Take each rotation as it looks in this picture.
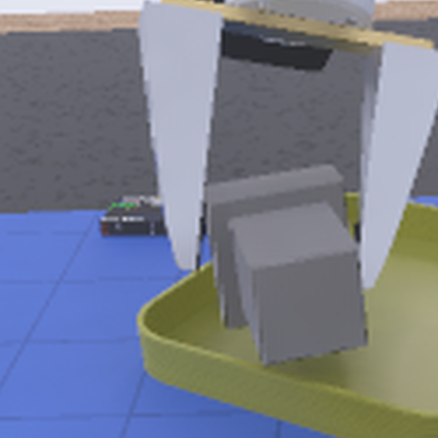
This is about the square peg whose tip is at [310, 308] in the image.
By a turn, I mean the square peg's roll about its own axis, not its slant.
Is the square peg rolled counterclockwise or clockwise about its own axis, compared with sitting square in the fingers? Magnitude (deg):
counterclockwise, 17.6°
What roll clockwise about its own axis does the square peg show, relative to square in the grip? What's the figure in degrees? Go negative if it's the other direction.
-17.6
